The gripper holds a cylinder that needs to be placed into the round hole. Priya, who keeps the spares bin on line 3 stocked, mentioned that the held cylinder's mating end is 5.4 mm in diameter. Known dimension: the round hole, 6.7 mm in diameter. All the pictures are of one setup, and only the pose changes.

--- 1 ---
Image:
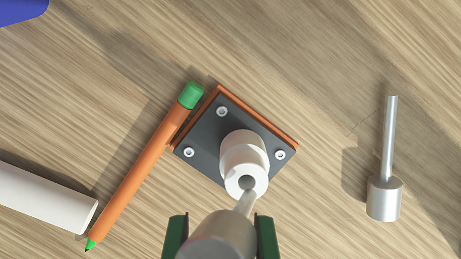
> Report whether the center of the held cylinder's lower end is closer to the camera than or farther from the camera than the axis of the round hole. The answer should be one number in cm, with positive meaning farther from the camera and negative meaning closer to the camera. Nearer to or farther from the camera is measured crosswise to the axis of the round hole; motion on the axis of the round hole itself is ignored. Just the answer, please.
0.26
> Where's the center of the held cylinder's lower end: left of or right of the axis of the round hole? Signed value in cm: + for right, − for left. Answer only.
0.06
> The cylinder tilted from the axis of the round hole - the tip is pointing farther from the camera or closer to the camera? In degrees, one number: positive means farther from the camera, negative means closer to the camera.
17
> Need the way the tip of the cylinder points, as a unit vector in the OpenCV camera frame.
[0.19, -0.07, 0.98]

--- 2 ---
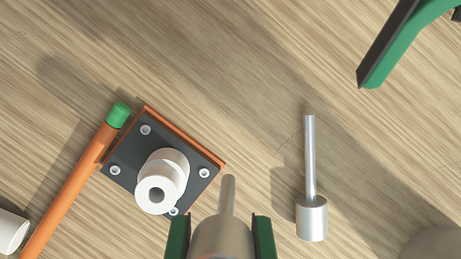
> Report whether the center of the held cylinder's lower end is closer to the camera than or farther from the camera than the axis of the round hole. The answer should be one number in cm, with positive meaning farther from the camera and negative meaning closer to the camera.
-1.46
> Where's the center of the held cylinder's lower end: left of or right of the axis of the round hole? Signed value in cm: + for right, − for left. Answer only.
2.56
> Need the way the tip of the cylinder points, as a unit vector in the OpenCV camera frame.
[0.03, -0.21, 0.98]

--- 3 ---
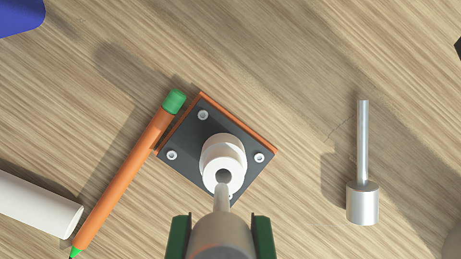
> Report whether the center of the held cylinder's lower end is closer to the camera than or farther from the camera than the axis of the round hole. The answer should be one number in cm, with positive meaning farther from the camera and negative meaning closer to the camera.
0.11
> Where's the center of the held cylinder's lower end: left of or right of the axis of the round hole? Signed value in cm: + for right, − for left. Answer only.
-0.06
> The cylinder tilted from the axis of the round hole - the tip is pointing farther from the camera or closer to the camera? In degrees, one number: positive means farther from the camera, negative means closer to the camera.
6
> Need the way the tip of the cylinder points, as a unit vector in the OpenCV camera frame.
[-0.02, -0.12, 0.99]

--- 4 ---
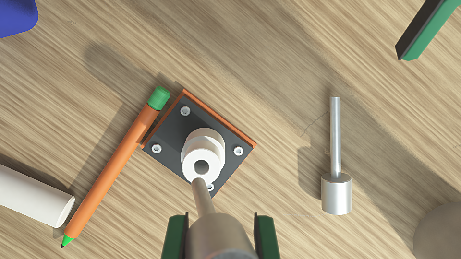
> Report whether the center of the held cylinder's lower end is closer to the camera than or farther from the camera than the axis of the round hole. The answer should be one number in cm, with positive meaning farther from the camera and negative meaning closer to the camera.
-0.15
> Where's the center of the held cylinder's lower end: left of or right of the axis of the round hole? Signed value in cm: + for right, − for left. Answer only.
0.01
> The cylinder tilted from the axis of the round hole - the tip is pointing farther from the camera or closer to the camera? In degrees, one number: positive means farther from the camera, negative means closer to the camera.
4
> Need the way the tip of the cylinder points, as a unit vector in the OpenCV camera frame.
[-0.18, -0.18, 0.97]

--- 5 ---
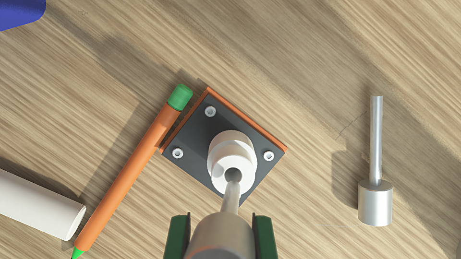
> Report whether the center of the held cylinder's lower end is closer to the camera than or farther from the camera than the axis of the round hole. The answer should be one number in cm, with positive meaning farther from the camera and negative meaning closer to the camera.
0.30
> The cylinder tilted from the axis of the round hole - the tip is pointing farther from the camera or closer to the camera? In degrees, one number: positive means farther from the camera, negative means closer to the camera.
5
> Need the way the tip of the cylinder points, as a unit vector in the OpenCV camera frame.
[0.07, -0.14, 0.99]

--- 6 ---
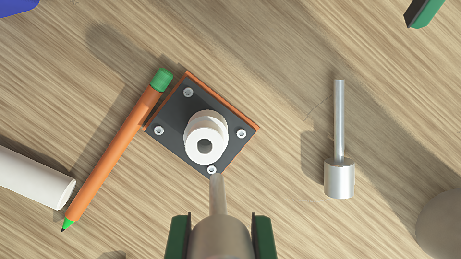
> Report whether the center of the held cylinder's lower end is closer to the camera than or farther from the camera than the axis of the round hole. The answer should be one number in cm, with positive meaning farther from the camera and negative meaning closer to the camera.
0.55
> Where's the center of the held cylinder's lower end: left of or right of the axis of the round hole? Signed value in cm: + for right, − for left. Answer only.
0.64
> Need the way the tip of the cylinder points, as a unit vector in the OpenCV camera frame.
[-0.05, -0.22, 0.97]

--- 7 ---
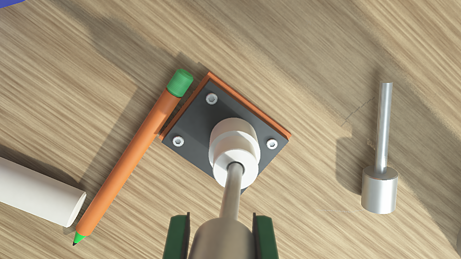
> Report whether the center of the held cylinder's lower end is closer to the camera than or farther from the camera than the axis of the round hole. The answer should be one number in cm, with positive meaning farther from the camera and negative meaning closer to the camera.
-0.03
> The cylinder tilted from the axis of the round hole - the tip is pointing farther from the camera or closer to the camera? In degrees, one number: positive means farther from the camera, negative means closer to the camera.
1
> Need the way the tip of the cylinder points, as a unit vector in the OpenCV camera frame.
[0.08, -0.32, 0.94]

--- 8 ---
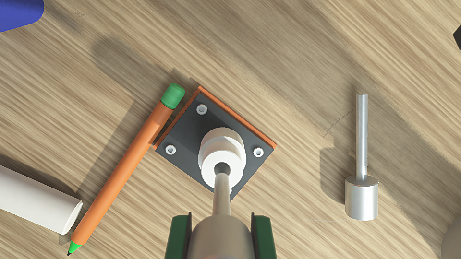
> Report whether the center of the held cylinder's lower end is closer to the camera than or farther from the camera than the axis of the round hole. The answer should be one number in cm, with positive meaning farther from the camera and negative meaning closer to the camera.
0.00
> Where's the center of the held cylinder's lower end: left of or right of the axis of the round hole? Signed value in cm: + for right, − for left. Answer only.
0.00
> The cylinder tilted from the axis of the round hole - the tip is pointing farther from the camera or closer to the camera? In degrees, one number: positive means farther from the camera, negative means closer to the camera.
0
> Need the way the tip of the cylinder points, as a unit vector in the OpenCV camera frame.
[-0.01, -0.22, 0.98]
